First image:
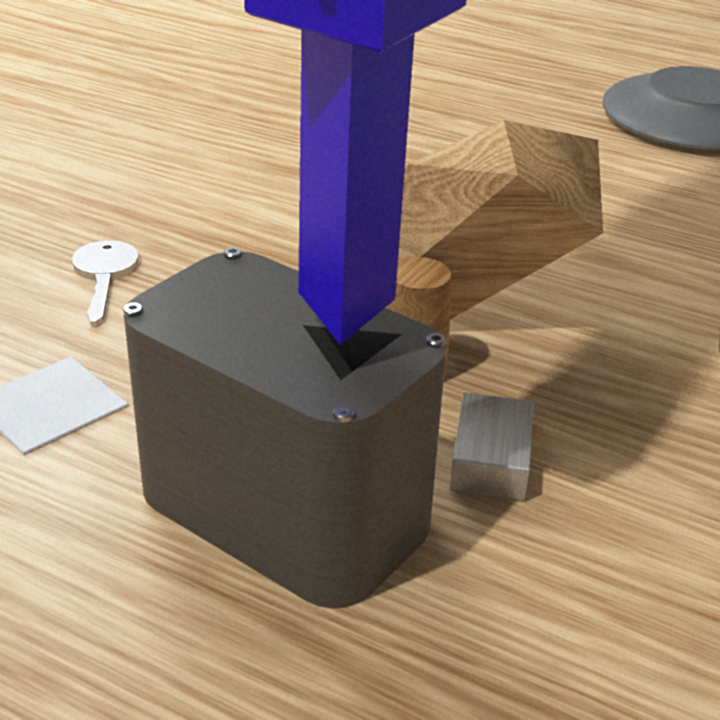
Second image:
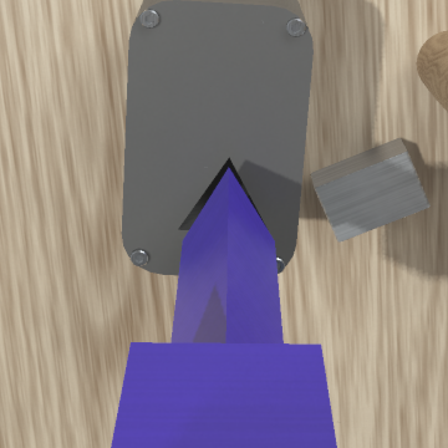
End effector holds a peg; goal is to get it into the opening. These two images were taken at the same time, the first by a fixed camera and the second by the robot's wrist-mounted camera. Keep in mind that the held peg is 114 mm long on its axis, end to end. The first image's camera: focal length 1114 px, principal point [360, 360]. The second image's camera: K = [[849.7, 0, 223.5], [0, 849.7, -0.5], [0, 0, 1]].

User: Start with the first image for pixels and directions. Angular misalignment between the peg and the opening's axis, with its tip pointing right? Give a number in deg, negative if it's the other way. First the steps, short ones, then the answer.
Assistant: Tip at [344, 315]
50 mm back along its center line: [352, 136]
If it were straight, that would be at [349, 134]
The difference has a component of 2.7 px right
At about 4.32 px/mm, that's 2.7 / 4.32 = 0.6 mm
Its rear end leans asin(0.6 / 50) = 1° that way, so its tip points left
Answer: -1
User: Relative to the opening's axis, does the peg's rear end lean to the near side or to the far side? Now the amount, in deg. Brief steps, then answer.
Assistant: Tip at [344, 315]
50 mm back along its center line: [352, 136]
If it were straight, that would be at [349, 134]
The difference has a component of 1.9 px to the near side
At about 1.77 px/mm, that's 1.9 / 1.77 = 1.1 mm
Its rear end leans asin(1.1 / 50) = 1° that way, so its tip points to the far side
Answer: 1° to the near side
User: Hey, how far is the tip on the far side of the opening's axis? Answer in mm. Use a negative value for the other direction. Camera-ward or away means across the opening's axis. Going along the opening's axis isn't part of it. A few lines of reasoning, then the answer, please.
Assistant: The first image: tip at [344, 315], opening at [348, 345]
The second image: tip at [228, 214], opening at [225, 207]
Let g be the gap along the axis, d the offset away from the first image's camera, and s the offset to the right in the first image
s ≈ -1.3 mm
In the first image it looks 7.8 mm out along the axis: 0.82 g + 0.57 d = 7.8
In the second image it looks 0.8 mm across the axis (right is positive): 0.84 d + 0.54 s = 0.8
Solving: g = 8.3 mm, d = 1.8 mm
Answer: 1.8
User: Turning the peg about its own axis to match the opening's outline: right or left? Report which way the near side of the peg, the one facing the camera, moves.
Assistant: left
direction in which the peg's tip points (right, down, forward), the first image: [-0.04, 0.80, 0.59]
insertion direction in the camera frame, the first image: [-0.03, 0.82, 0.58]
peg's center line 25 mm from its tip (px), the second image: [228, 263]
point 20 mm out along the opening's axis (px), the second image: [225, 242]
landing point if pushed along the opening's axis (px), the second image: [228, 201]
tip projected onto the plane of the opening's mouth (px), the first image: [343, 341]
